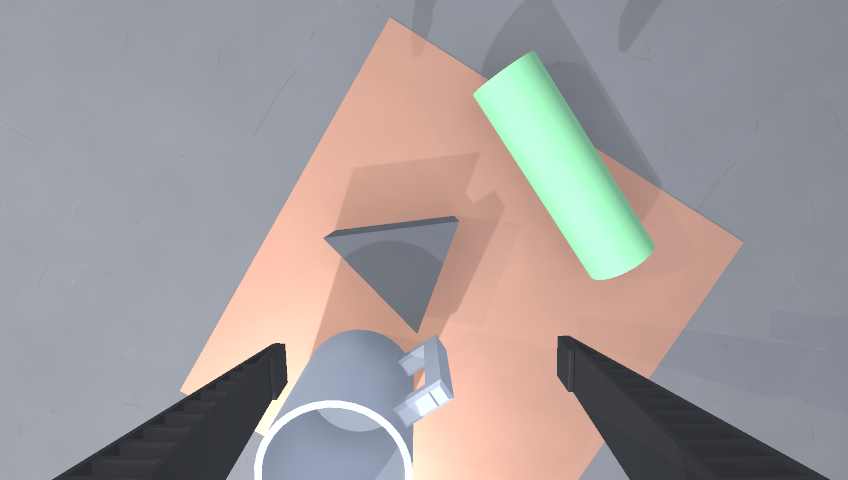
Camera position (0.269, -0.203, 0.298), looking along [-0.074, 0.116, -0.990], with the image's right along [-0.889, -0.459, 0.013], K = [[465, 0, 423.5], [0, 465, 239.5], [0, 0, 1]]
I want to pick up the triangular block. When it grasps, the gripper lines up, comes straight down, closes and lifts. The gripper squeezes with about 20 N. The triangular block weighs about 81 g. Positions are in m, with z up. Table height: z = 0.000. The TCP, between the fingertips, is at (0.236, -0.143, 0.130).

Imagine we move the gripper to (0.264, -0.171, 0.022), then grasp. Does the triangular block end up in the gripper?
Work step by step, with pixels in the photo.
Open fingertips: (314, 229) and (485, 225)
Their height above the table: 0.022 m
Way in: clear.
The fingers overlap it by 0.015 m from their tips.
Width at the pads: 0.076 m
Once gripped, the pads press on it head-on.
Weight: about 81 g
Center of mass: (401, 259), 0.019 m horizontally from the middle of where it's gripped
The pads can hold that.
Answer: Yes.

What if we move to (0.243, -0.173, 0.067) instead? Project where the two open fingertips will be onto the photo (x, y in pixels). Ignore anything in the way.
(335, 256) and (537, 251)

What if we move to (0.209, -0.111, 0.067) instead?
(340, 388) and (535, 383)

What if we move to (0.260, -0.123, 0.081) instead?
(251, 335) and (462, 330)

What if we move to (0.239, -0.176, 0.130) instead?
(317, 281) and (593, 275)

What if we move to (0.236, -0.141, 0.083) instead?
(312, 327) and (525, 321)

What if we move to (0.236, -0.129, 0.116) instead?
(282, 378) and (529, 371)

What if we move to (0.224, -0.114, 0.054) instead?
(322, 362) and (507, 357)

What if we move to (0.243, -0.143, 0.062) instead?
(310, 304) and (505, 299)
